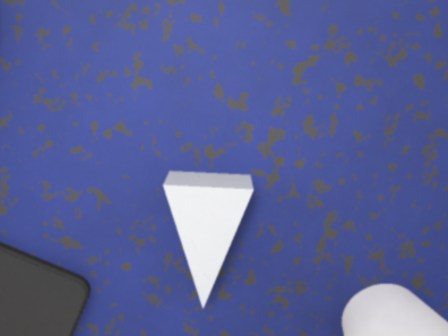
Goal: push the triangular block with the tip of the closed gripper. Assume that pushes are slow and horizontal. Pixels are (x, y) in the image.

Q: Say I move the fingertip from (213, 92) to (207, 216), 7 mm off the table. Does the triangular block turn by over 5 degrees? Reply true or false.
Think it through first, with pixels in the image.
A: In the image, it goes mostly down.
The center of mass is at (207, 221). Projected to the push's height, it's at (207, 216).
The push's line passes through the center of mass.
Pushing down, through the center of mass, slides it with almost no turn.
Answer: false
